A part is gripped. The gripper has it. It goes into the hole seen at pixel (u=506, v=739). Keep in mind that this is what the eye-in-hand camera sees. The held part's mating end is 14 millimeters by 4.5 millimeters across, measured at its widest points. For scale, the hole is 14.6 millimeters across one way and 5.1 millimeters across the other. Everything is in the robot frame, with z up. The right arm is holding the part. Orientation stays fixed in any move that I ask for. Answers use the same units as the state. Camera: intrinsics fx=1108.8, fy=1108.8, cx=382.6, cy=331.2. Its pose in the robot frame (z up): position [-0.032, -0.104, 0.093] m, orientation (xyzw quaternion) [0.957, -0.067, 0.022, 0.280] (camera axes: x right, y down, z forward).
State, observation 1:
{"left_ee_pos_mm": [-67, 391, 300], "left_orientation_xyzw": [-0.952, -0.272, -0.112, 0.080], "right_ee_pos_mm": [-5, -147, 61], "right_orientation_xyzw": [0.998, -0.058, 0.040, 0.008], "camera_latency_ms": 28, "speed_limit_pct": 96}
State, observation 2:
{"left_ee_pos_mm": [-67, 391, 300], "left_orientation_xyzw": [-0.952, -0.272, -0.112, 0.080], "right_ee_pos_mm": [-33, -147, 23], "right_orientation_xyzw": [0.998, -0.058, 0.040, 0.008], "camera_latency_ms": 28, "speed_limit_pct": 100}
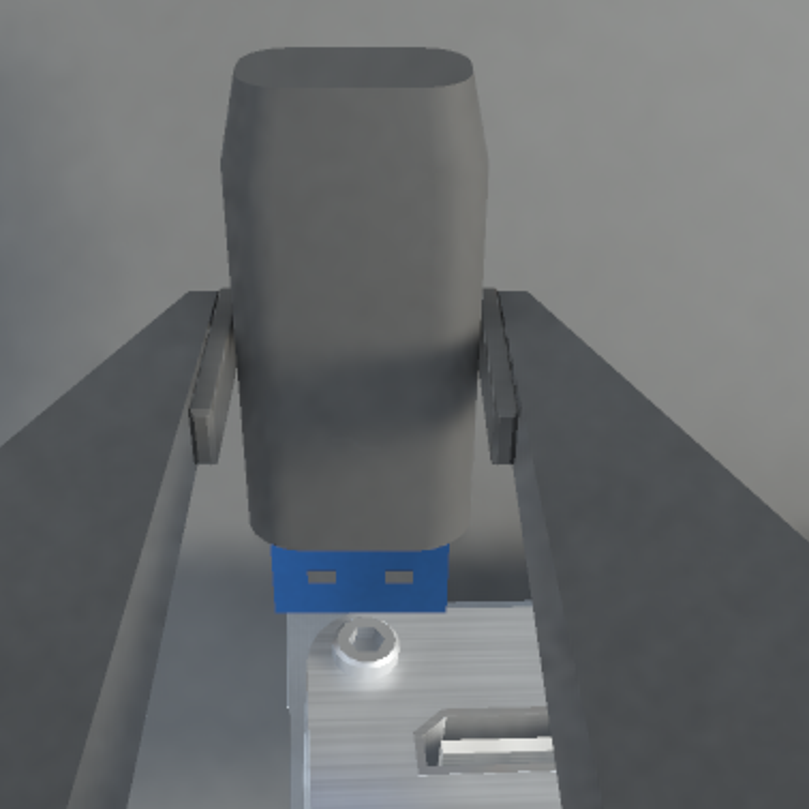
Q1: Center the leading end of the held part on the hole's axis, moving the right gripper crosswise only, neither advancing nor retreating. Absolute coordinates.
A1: [-20, -149, 28]
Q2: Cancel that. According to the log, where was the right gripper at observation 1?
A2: [-5, -147, 61]
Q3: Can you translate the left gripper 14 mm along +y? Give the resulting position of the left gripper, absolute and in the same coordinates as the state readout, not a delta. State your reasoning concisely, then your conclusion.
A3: Now at [-67, 391, 300]
Move by [0, 14, 0]
x: -67 + 0 = -67
y: 391 + 14 = 405
z: 300 + 0 = 300
=> [-67, 405, 300]
